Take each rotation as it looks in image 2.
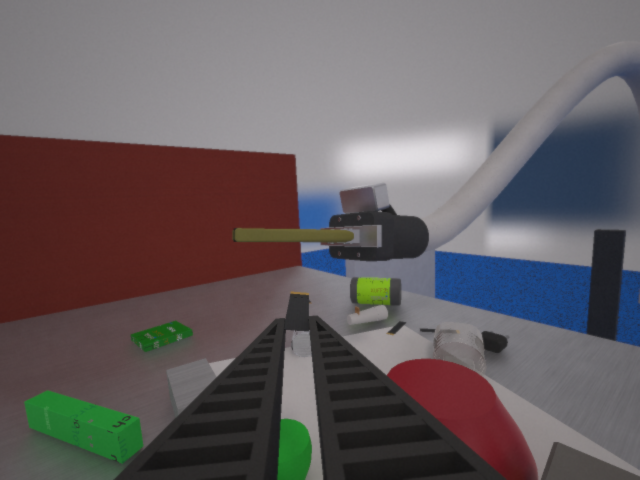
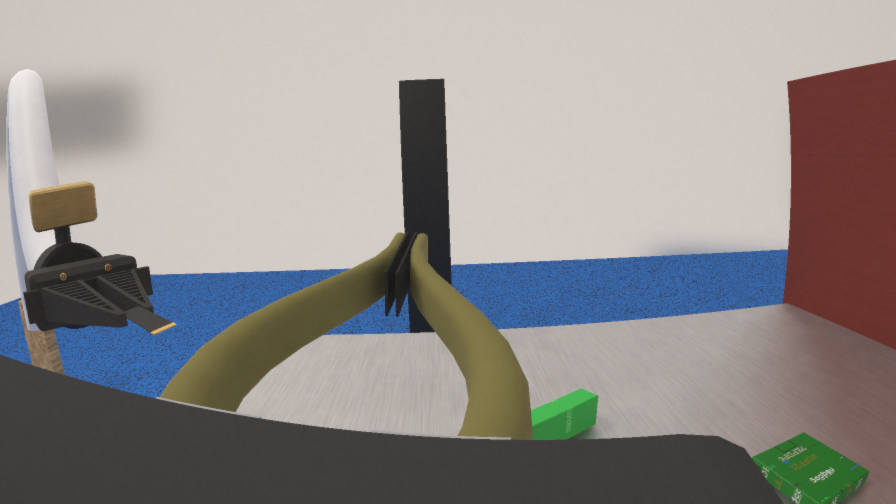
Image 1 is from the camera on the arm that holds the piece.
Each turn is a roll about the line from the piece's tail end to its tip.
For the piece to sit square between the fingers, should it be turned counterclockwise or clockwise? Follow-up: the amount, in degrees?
8° clockwise
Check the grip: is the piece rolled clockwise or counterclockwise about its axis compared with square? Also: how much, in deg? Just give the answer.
8° counterclockwise
